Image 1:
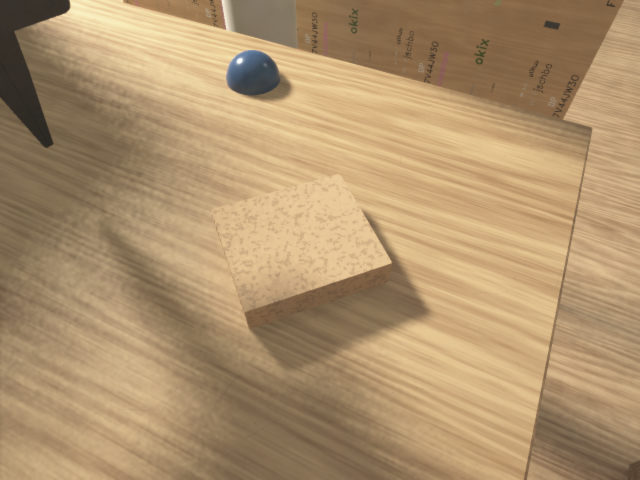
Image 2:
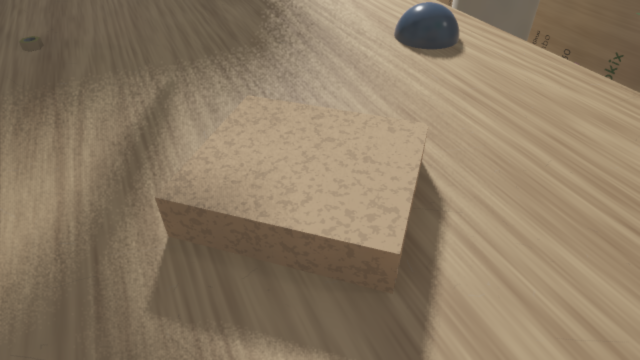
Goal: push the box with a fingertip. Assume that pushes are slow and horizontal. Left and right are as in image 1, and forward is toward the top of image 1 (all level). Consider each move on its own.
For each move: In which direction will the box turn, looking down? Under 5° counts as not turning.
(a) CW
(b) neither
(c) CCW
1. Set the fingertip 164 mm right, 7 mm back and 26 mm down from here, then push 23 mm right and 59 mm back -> a
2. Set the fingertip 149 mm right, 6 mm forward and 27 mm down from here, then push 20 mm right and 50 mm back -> b
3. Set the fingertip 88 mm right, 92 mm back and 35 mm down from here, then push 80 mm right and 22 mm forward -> b
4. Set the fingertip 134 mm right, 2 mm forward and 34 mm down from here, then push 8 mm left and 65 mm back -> c
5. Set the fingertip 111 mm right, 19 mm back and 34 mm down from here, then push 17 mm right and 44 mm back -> c
